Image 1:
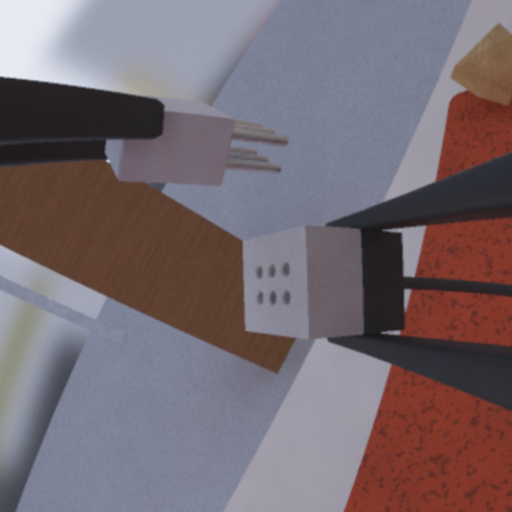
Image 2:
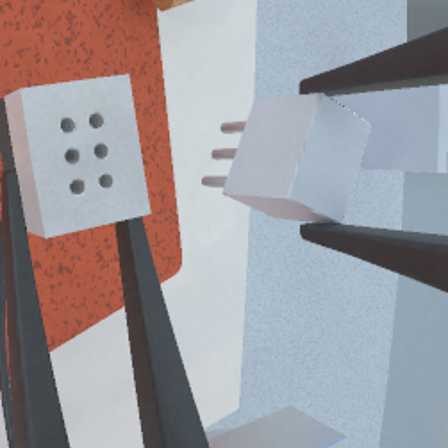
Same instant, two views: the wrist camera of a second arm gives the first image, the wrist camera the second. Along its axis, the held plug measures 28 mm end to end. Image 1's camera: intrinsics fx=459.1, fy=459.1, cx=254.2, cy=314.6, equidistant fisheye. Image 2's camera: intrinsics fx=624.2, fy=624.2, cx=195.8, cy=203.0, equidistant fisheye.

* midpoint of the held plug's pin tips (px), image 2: x=227, y=160

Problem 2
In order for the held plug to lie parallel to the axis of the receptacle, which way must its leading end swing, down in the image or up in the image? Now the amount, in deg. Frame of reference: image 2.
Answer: 0°
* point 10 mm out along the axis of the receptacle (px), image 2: x=110, y=152
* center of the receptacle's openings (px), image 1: x=271, y=284
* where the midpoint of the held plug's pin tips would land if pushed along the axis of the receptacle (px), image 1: x=281, y=149

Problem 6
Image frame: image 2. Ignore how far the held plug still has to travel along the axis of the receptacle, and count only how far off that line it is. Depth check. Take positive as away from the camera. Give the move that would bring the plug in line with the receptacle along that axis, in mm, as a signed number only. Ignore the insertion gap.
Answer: -25

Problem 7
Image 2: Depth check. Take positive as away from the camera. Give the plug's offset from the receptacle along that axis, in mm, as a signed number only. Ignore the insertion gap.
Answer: +25

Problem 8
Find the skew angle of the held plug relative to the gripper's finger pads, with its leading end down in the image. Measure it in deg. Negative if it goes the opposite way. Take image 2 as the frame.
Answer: 0
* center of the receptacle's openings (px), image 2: x=87, y=153

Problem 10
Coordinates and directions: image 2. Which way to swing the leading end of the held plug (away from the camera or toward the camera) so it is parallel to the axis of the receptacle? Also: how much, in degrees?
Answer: 0°
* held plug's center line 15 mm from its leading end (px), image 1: x=190, y=138

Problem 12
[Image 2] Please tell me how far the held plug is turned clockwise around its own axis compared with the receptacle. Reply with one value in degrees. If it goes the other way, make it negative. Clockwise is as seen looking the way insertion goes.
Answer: 32

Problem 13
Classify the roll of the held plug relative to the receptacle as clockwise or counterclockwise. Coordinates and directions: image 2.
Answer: clockwise

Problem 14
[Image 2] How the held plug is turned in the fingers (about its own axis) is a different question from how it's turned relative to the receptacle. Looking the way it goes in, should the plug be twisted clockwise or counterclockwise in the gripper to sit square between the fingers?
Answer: It should be twisted counterclockwise in the gripper.
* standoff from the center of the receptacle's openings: 3 mm
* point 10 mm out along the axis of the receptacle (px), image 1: x=223, y=285
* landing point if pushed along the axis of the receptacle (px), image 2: x=219, y=160
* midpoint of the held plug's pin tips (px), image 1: x=269, y=147

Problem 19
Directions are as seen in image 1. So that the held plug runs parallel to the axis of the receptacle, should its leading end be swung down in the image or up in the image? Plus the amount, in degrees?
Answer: 0°

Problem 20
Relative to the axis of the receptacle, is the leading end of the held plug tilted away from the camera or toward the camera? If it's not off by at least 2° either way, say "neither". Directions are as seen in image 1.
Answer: neither
